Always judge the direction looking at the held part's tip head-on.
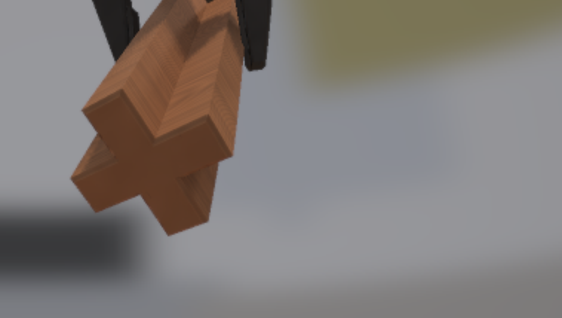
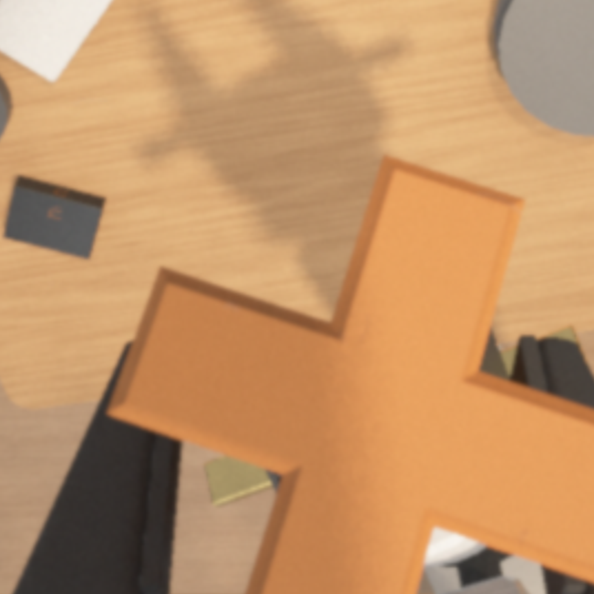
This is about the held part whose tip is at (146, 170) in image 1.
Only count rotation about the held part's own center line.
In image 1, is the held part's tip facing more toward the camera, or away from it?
toward
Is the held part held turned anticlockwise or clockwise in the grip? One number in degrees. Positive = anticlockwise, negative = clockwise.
18.2
